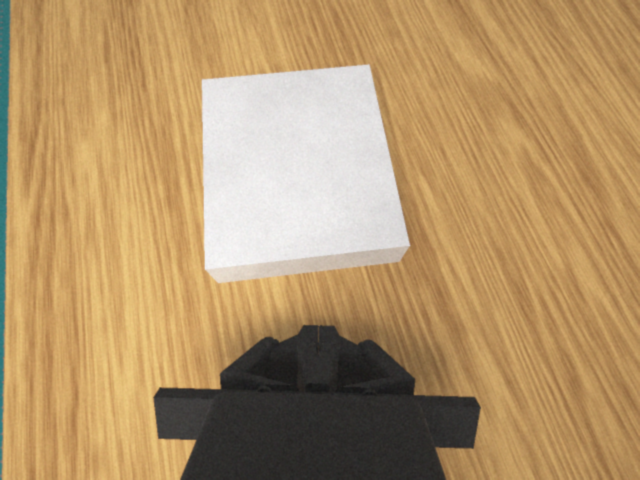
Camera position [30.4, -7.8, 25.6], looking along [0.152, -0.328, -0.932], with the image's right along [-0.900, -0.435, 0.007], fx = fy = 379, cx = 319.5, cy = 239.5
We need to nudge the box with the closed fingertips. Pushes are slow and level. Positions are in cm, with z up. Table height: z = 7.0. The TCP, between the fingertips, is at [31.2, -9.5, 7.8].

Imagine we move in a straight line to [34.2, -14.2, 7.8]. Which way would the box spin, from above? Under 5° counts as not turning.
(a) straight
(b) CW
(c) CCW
a

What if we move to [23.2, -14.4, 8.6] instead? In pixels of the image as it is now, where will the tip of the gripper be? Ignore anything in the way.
[526, 319]

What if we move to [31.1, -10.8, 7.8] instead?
[332, 316]
